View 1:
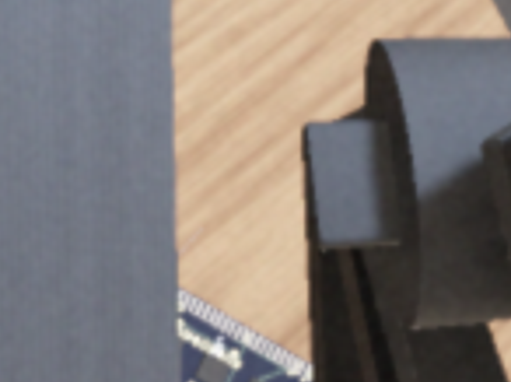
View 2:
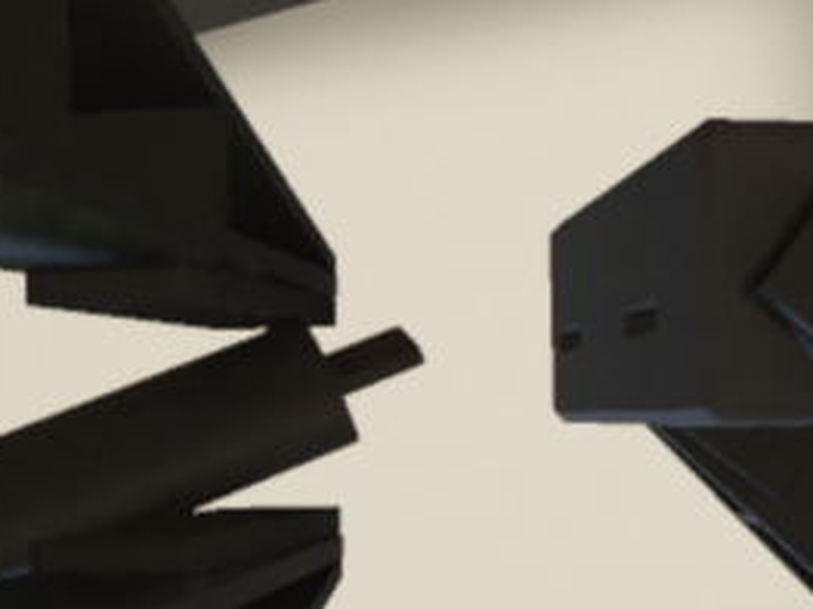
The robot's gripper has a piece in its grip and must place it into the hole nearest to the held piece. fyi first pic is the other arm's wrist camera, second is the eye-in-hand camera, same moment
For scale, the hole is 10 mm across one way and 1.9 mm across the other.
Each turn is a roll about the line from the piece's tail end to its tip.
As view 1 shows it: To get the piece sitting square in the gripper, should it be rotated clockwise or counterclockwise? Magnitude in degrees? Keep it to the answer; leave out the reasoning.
Clockwise, 15 deg
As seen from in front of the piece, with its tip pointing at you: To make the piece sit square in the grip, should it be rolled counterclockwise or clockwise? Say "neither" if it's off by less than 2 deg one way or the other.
Clockwise
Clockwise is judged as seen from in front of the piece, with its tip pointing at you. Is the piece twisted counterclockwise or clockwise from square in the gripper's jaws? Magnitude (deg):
Counterclockwise, 15 deg
